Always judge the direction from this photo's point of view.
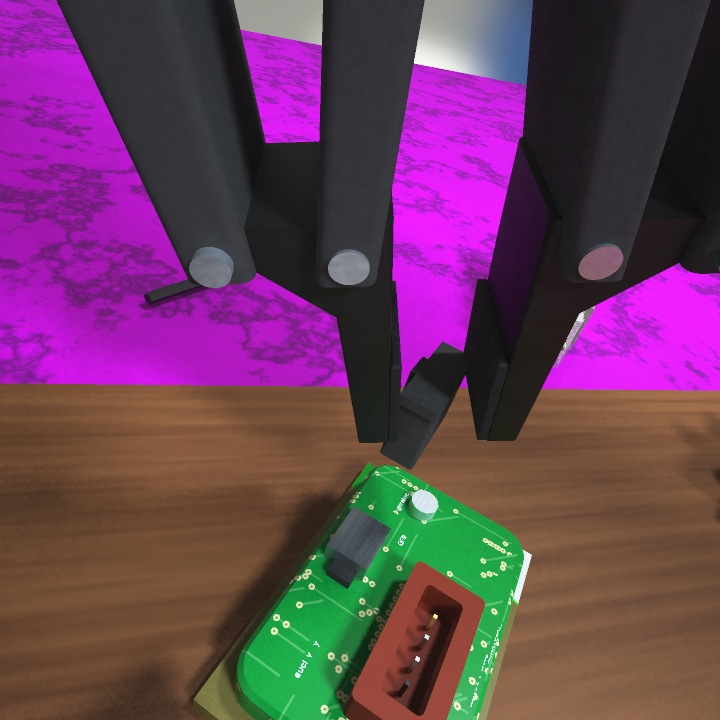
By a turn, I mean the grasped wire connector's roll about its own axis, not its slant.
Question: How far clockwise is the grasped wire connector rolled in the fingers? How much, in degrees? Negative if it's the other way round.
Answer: 28
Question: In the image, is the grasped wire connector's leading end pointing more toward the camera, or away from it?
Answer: away
